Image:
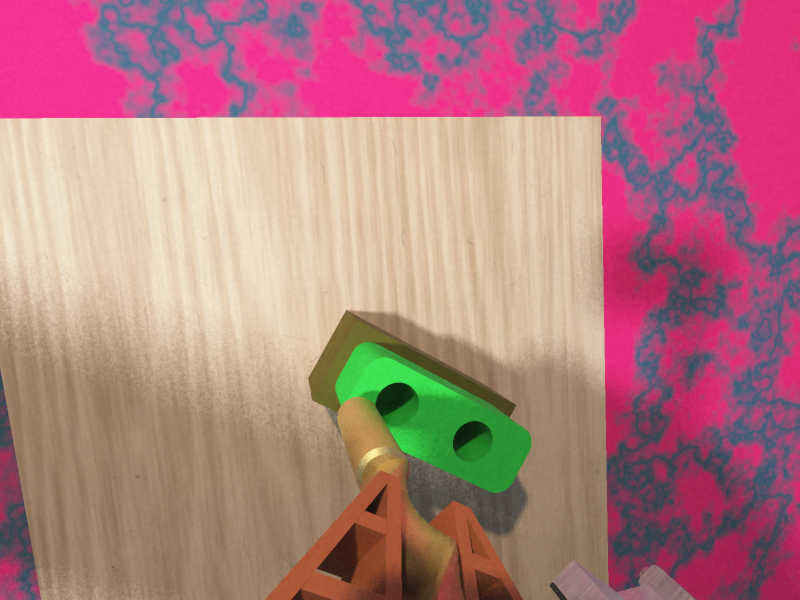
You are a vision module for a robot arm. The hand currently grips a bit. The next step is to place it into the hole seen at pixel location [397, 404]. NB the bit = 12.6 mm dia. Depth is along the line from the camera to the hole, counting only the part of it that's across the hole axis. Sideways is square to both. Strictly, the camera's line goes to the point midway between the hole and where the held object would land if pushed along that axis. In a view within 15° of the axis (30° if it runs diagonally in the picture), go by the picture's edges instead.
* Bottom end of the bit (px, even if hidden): (356, 415)
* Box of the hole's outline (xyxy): [375, 382, 418, 425]
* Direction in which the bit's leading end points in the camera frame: [-0.24, -0.10, 0.97]
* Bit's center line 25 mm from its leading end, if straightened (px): (370, 446)
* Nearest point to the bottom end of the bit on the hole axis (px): (402, 410)
